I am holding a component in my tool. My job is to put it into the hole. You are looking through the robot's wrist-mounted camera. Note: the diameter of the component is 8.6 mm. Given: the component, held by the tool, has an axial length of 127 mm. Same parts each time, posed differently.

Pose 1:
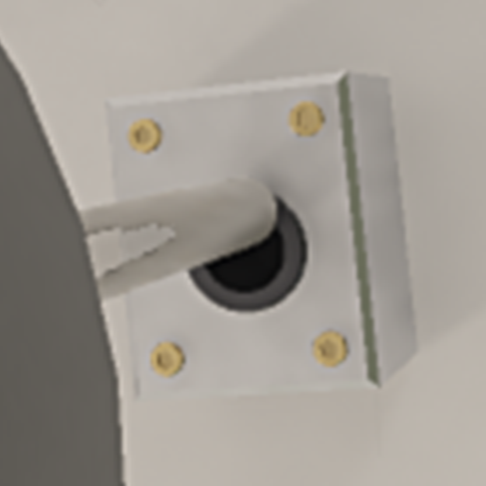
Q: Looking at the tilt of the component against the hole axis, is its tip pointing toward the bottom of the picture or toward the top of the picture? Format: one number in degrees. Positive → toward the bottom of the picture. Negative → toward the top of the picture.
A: -1
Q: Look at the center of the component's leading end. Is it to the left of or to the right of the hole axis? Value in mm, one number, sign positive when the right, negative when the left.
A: +0.4
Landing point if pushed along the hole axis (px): (245, 210)

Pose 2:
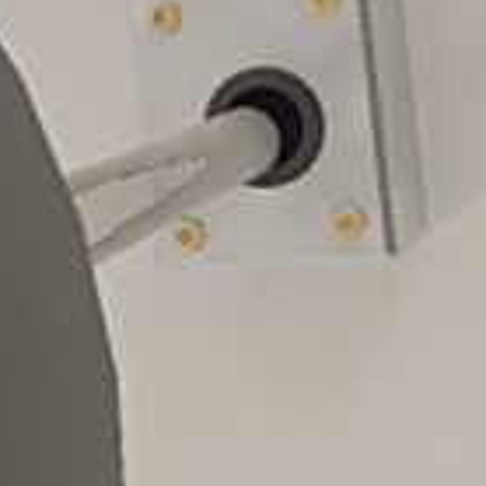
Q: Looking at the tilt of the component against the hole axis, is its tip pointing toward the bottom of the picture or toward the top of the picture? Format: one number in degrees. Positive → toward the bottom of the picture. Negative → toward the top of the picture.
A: -2
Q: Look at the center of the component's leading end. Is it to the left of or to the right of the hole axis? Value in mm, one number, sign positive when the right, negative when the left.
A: -0.7
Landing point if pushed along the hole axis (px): (256, 139)

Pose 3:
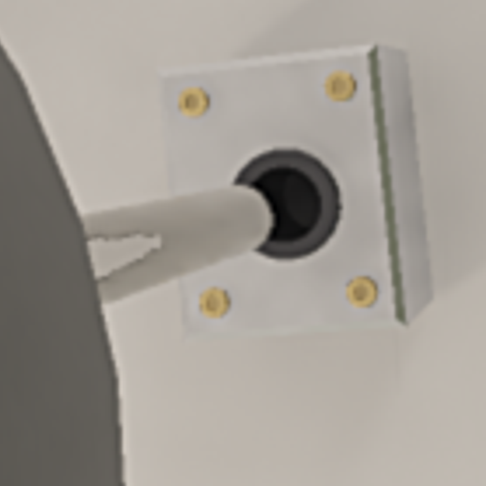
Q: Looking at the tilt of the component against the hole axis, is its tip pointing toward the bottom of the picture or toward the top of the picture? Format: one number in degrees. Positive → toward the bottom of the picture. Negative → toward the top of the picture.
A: 0
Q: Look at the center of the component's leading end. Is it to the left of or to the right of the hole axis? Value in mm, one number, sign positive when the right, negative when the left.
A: -0.5
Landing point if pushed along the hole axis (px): (280, 206)

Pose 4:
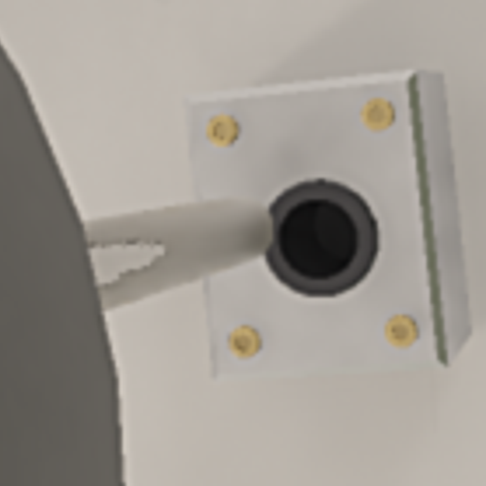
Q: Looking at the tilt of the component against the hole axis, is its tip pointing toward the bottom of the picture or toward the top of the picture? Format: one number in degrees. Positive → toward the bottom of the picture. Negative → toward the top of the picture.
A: +1
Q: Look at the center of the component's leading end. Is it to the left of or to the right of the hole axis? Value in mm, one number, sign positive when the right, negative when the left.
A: -7.0
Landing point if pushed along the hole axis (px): (267, 220)

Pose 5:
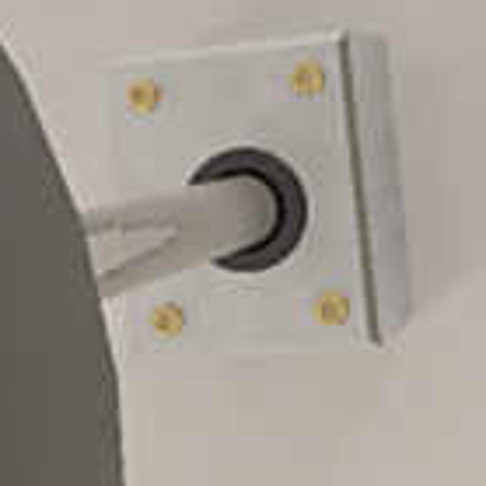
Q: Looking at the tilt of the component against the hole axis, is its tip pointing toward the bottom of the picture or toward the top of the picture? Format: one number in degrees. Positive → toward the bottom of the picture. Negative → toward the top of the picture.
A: 0
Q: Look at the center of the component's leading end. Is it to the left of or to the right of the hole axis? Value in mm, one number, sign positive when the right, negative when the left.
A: 0.0
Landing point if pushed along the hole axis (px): (243, 210)
